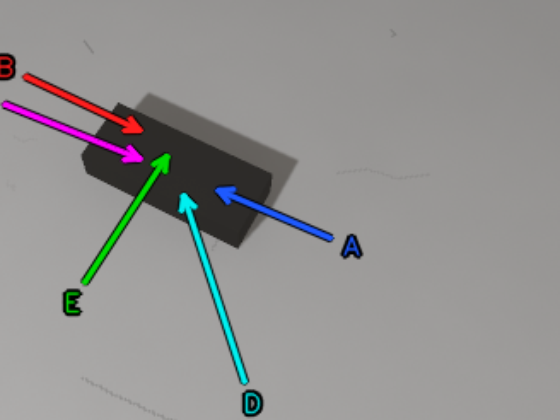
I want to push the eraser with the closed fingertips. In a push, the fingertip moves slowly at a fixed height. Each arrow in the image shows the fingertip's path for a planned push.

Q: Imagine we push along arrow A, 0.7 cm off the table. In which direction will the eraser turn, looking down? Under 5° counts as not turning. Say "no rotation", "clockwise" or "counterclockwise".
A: no rotation
